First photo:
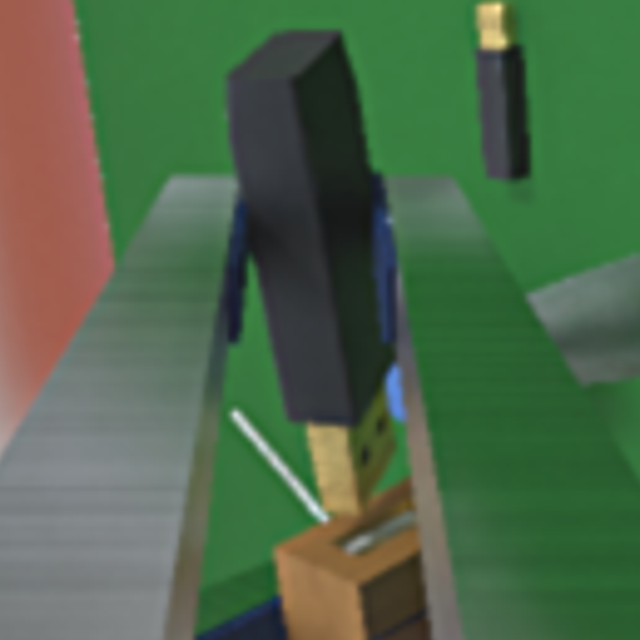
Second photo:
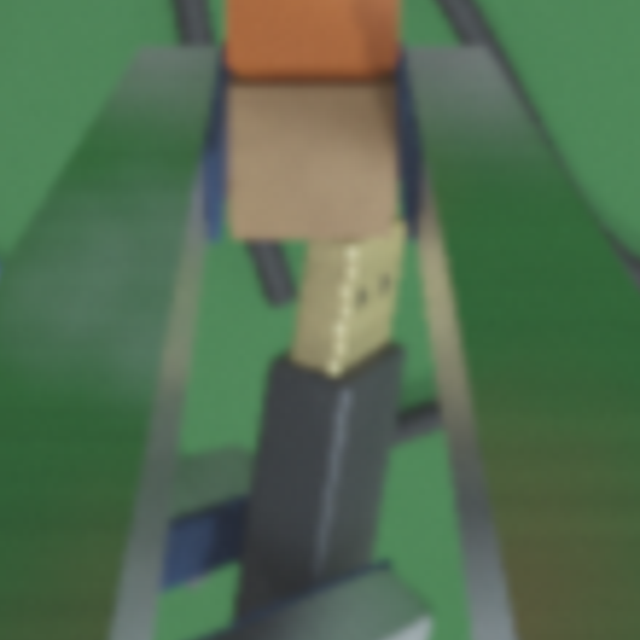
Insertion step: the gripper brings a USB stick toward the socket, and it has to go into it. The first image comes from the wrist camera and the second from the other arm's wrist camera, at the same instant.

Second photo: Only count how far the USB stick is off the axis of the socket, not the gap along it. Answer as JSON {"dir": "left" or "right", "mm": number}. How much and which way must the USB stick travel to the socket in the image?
{"dir": "left", "mm": 4}
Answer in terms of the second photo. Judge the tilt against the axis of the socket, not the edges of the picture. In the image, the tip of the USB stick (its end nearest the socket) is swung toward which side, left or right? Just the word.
right
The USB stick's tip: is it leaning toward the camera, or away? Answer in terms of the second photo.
away
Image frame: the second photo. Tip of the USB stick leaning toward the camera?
No
